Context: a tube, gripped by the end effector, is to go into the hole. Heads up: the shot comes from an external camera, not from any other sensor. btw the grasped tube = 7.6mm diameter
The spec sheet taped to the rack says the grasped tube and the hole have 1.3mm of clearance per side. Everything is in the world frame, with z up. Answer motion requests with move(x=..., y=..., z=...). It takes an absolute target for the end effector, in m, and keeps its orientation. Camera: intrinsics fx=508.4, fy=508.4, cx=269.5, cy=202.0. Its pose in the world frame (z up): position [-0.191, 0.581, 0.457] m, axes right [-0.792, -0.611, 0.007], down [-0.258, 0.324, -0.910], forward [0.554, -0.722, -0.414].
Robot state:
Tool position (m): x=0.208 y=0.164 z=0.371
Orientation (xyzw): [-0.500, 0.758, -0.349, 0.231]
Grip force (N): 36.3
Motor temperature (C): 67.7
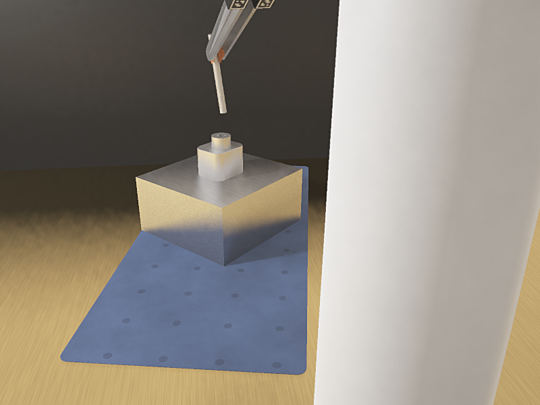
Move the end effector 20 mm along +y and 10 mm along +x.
move(x=0.218, y=0.184, z=0.371)
